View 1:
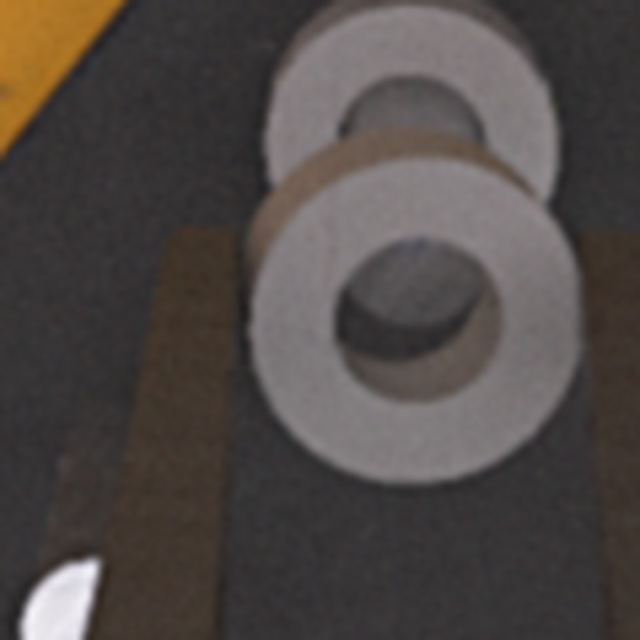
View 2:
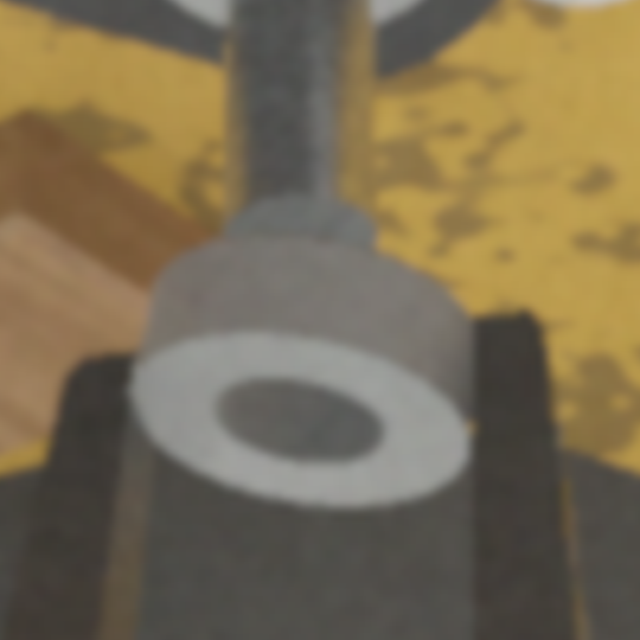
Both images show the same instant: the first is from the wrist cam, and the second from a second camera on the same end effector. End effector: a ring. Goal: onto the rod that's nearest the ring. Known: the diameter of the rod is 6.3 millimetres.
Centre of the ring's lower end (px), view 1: (398, 282)
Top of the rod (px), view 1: (413, 253)
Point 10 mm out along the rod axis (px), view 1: (415, 342)
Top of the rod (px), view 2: (300, 237)
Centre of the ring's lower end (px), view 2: (317, 318)
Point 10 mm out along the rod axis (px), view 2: (301, 473)
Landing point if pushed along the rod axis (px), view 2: (316, 236)
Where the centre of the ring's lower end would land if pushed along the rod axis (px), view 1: (398, 251)
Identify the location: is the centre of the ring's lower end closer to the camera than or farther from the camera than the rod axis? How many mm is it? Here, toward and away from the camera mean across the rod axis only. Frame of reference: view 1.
0 mm
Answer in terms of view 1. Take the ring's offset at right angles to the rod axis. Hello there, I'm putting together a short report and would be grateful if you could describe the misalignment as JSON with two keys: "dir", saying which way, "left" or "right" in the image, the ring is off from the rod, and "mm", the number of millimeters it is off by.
{"dir": "left", "mm": 1}
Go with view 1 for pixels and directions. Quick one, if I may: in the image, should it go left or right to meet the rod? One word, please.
right
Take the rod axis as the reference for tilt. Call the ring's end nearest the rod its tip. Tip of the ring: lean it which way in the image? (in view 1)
Right
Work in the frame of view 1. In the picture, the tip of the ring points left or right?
left
